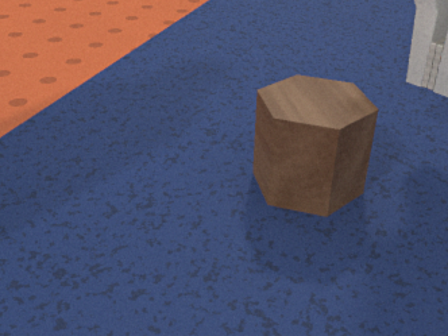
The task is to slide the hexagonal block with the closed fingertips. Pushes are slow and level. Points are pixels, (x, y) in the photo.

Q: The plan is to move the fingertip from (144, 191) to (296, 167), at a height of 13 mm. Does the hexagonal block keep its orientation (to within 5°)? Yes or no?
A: No
